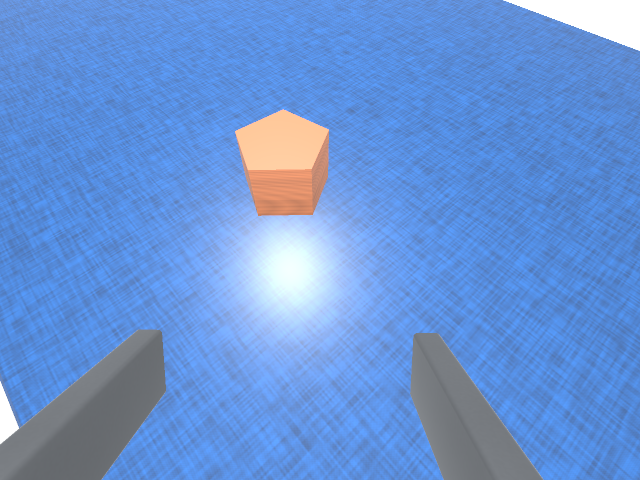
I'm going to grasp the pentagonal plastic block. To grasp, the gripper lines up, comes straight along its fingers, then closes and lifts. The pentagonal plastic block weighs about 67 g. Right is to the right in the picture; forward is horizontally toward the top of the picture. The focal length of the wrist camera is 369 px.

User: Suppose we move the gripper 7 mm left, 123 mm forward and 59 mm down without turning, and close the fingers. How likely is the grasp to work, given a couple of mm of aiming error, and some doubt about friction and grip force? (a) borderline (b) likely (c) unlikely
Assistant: b

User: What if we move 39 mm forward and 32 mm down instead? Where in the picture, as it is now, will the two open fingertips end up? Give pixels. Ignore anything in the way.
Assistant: (213, 291) and (382, 293)

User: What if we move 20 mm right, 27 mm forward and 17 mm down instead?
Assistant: (252, 301) and (445, 304)

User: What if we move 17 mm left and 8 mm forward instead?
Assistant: (112, 335) and (349, 338)

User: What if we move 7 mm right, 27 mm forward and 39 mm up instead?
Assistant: (161, 202) and (455, 204)
